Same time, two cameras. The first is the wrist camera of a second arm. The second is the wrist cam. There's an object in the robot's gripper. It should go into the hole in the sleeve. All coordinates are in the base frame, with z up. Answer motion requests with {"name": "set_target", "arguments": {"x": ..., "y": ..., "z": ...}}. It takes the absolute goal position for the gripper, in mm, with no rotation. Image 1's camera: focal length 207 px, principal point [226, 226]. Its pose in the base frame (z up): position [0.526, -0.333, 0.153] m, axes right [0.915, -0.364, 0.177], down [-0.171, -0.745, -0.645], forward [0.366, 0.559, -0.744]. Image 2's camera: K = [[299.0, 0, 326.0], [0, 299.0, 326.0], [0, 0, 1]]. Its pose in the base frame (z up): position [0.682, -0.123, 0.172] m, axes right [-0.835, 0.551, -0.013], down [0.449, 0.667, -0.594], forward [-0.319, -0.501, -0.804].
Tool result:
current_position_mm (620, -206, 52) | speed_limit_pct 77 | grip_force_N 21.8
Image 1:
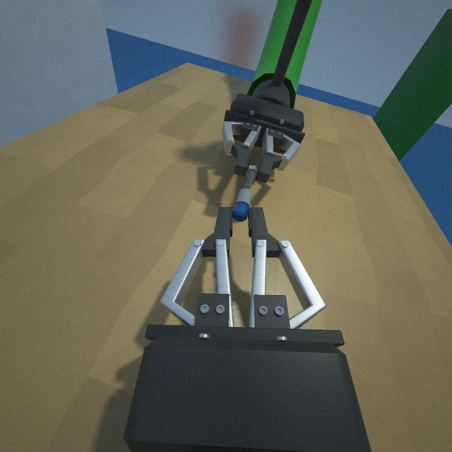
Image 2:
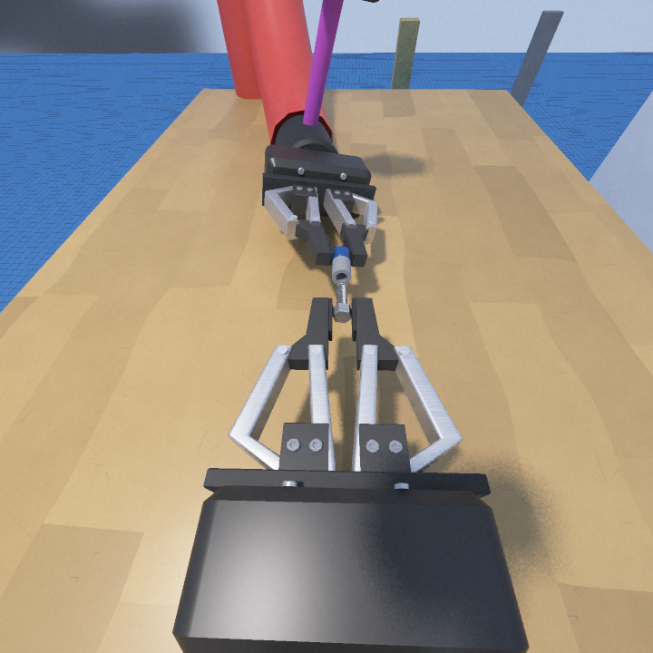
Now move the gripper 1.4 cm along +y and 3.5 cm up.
{"name": "set_target", "arguments": {"x": 620, "y": -192, "z": 87}}
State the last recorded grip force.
21.8 N
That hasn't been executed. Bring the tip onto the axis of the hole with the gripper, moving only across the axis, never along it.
{"name": "set_target", "arguments": {"x": 620, "y": -206, "z": 52}}
